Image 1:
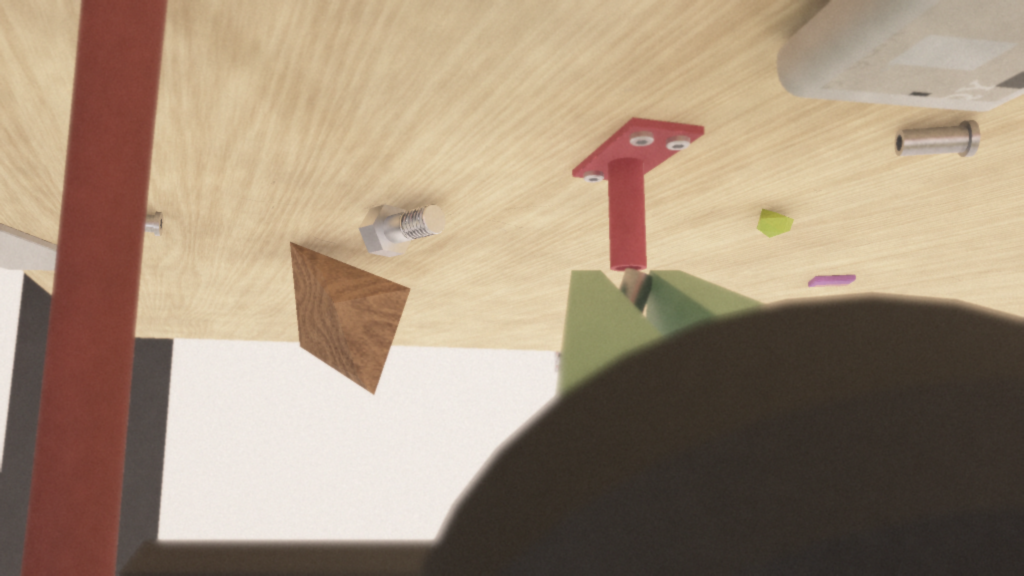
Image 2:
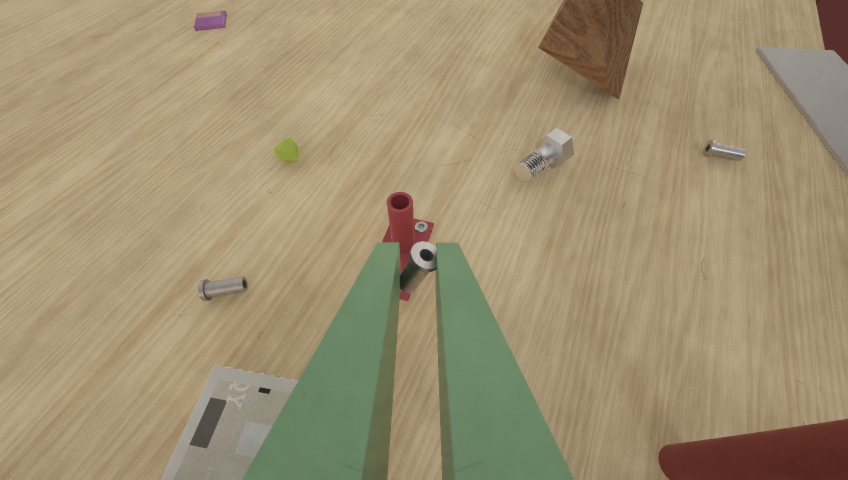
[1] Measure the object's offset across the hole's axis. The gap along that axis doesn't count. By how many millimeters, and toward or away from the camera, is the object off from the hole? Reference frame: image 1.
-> 45 mm toward the camera.

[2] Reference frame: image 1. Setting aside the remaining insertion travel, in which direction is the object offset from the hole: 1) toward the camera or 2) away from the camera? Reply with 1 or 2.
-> 1

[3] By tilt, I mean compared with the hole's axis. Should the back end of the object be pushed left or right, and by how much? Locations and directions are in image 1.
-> Right, 20°

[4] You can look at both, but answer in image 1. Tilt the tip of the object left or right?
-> Left

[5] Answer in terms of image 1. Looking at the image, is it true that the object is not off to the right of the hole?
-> No
